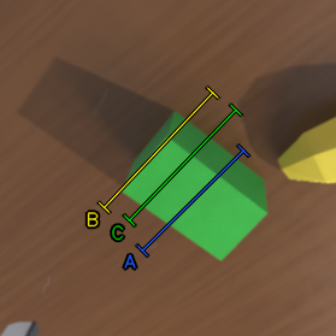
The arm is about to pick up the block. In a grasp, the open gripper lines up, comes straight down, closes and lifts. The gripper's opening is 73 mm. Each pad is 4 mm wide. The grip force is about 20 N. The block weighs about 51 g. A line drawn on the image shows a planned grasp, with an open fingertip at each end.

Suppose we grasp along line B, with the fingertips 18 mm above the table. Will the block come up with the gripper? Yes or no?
Yes
